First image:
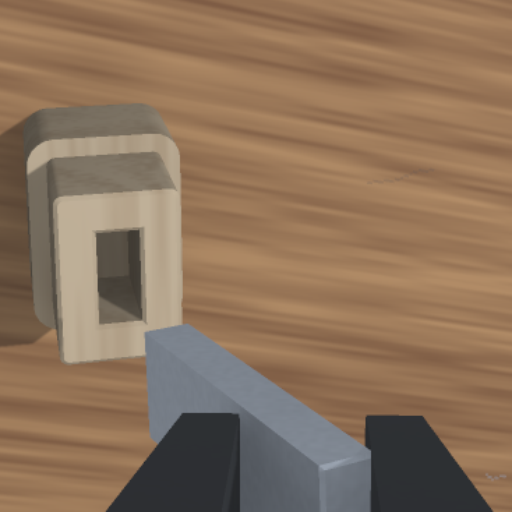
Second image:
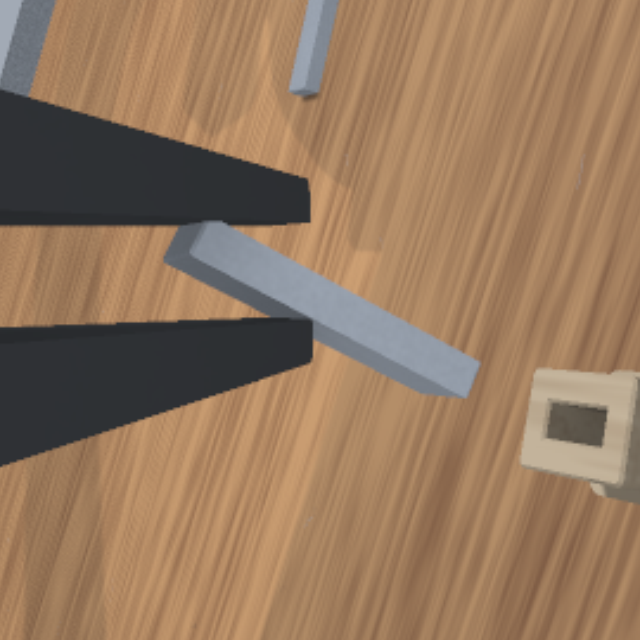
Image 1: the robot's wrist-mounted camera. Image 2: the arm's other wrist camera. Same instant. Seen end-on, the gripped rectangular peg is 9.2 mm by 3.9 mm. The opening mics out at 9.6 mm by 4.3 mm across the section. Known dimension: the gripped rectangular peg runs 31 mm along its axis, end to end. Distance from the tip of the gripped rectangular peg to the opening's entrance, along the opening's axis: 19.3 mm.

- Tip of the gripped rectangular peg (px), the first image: [167, 378]
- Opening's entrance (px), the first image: [119, 278]
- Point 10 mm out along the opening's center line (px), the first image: [130, 318]
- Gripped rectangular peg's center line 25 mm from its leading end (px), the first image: [305, 492]
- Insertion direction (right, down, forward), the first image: [-0.24, -0.23, 0.94]
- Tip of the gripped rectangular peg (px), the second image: [451, 379]
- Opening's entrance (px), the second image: [573, 423]
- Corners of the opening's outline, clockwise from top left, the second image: [549, 402], [605, 409], [599, 447], [543, 437]
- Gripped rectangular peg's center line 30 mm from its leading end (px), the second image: [194, 244]
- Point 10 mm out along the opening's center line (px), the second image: [506, 411]
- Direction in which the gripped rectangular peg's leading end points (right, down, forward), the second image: [0.78, 0.45, 0.43]
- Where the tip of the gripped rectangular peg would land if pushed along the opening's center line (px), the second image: [586, 407]
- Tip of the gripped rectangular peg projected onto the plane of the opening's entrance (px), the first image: [141, 293]
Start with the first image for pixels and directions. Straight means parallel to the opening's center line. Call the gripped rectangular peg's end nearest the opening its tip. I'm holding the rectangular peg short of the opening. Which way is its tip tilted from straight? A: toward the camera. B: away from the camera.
B
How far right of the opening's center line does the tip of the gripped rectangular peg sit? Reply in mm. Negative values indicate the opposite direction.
2
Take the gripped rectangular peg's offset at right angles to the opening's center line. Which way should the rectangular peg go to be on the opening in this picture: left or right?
left
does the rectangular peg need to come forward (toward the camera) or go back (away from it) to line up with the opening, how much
forward, 2 mm
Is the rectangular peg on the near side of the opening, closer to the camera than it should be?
No
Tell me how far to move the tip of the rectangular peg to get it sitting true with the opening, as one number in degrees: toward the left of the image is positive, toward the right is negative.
-15°
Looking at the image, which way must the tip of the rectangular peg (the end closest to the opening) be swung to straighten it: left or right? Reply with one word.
right
